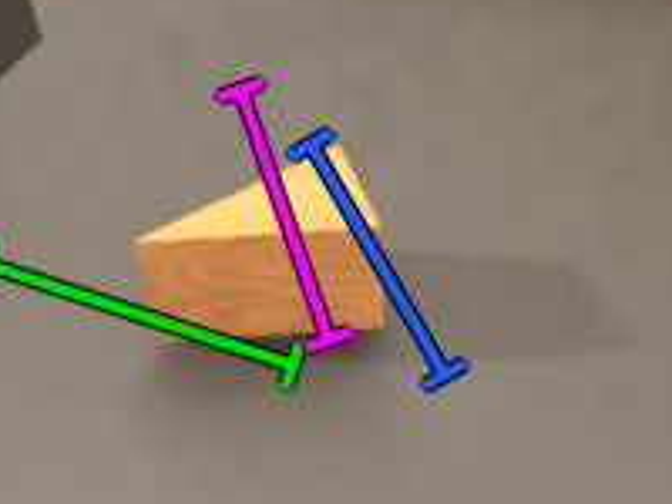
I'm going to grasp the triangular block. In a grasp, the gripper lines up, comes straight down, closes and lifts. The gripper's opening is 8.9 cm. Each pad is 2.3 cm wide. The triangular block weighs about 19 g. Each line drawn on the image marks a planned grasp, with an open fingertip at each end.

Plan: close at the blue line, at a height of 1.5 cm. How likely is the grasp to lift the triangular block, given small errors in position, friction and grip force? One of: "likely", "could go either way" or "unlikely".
likely
